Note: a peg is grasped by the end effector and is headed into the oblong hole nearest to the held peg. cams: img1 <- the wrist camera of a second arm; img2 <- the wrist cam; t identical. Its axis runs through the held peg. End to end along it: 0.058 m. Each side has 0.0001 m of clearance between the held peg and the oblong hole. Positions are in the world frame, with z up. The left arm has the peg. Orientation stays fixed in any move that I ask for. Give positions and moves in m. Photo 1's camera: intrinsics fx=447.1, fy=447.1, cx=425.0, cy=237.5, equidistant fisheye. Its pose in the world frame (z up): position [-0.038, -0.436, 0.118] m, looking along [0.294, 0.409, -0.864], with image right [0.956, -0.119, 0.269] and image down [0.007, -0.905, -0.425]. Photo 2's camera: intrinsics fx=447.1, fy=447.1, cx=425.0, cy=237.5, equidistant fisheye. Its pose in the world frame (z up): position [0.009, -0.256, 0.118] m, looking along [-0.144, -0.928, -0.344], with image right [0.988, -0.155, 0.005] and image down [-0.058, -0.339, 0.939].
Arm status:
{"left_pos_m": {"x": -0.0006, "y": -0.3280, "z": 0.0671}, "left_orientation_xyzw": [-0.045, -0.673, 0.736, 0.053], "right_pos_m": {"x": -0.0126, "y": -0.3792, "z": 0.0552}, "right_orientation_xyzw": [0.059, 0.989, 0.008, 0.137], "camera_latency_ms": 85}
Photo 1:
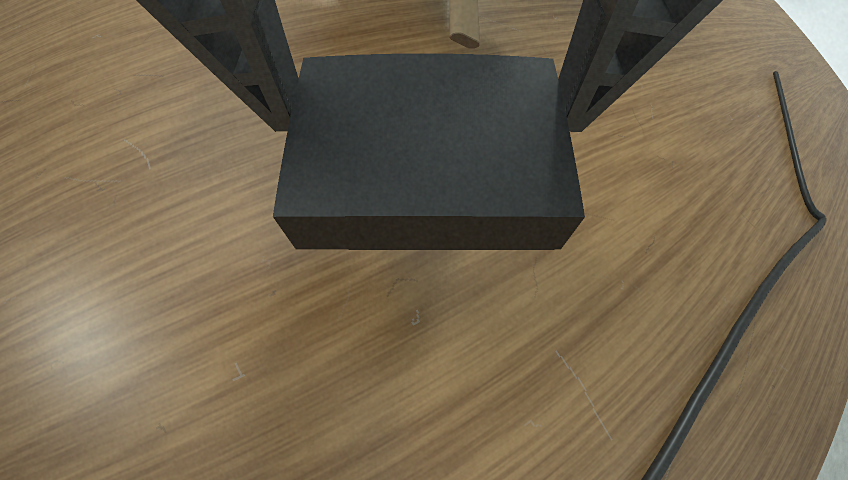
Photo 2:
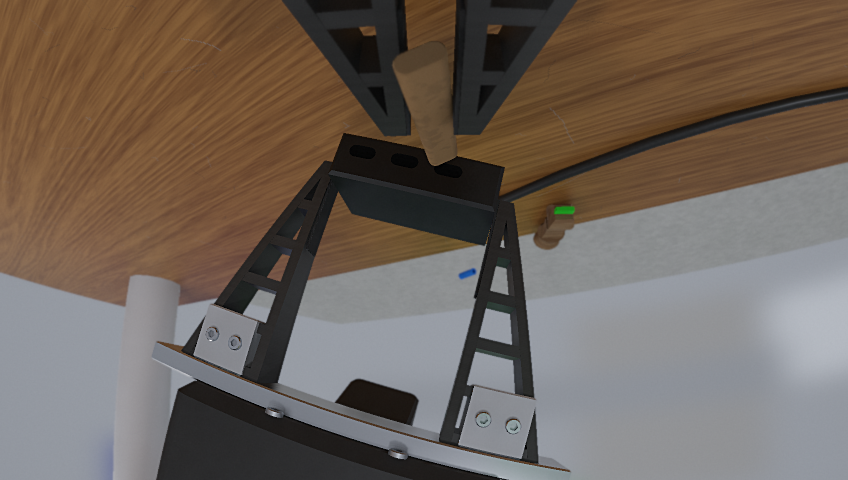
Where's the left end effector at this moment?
{"x": -0.0006, "y": -0.3280, "z": 0.0671}
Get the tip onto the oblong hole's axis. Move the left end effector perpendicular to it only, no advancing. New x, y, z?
{"x": 0.0008, "y": -0.3281, "z": 0.0661}
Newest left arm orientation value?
[-0.045, -0.673, 0.736, 0.053]
